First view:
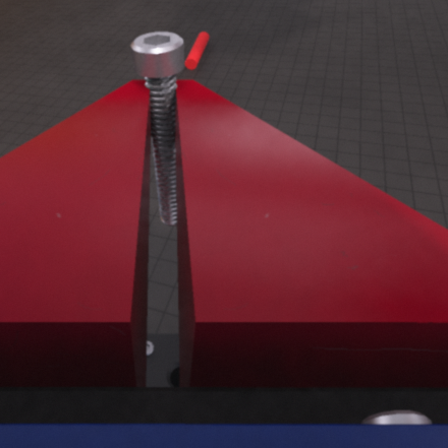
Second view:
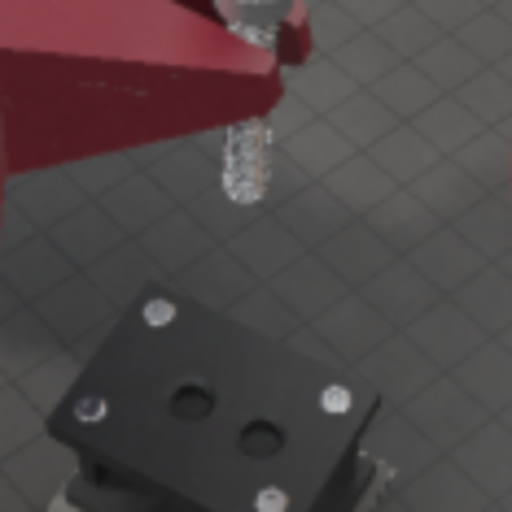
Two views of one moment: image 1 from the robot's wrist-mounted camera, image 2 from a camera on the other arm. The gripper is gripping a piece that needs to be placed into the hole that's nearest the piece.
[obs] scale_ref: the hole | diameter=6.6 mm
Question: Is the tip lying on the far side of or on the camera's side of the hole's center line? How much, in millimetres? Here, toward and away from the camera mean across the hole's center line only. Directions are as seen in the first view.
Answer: Camera's side, 0.3 mm
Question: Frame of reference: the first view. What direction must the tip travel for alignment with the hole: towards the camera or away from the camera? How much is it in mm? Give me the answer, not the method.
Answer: Away, 0.3 mm
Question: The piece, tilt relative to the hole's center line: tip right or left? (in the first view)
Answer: Right
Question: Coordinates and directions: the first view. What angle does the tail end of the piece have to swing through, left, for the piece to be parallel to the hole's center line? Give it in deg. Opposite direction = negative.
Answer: -2
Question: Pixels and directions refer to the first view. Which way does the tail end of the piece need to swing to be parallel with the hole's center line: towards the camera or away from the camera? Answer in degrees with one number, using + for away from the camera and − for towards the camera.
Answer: -3
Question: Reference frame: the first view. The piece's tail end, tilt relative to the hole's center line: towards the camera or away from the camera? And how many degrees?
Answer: Away, 3 degrees
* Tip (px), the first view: [173, 217]
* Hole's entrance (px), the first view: [180, 376]
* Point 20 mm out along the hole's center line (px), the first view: [179, 340]
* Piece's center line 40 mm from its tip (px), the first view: [157, 52]
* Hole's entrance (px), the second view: [260, 434]
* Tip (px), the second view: [245, 185]
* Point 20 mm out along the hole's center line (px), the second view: [256, 374]
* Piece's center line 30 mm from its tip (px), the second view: [252, 38]
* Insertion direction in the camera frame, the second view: [0.03, 0.59, 0.80]
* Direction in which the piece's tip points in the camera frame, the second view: [-0.03, 0.60, 0.80]
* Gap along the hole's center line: 70.6 mm
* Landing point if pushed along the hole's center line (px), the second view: [258, 433]
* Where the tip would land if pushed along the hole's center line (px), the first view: [180, 377]
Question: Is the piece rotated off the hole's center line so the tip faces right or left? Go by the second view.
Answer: Left
